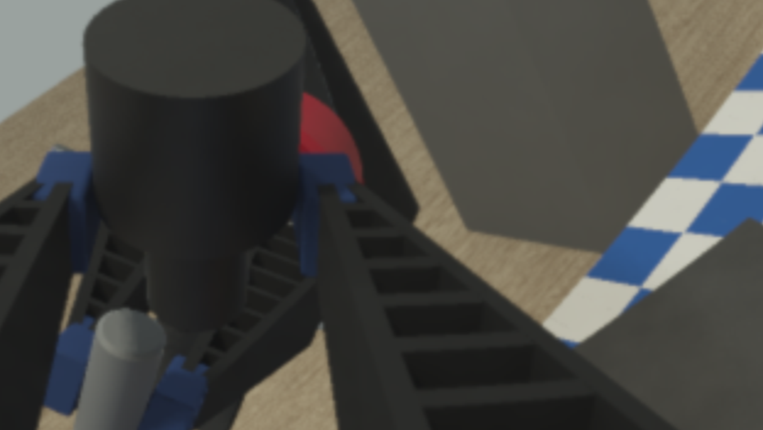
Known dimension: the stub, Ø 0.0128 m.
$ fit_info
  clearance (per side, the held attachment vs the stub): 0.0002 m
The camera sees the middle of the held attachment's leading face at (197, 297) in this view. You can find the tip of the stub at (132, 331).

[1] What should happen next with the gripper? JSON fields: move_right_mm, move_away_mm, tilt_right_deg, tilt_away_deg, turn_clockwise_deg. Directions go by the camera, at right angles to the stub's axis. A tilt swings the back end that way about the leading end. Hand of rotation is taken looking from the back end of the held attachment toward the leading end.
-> {"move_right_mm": -9.3, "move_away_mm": -2.0, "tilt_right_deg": 13, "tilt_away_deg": 3, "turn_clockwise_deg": 0}
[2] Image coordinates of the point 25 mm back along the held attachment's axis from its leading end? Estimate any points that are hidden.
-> (195, 187)
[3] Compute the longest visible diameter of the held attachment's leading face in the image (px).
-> 100
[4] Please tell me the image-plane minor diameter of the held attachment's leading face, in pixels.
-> 69
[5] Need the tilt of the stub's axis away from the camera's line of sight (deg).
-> 44
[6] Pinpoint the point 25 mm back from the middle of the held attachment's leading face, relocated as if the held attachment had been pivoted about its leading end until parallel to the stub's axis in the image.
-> (230, 188)
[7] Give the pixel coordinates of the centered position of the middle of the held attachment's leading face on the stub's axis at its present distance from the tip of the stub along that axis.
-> (143, 289)
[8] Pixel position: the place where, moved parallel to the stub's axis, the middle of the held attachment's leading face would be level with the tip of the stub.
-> (184, 338)
